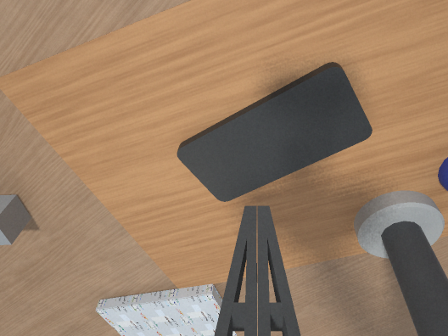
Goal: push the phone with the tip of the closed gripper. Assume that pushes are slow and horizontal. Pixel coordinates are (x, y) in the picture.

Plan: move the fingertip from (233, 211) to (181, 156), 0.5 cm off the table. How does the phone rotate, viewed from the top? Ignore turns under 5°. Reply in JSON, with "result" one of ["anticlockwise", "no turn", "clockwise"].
{"result": "clockwise"}
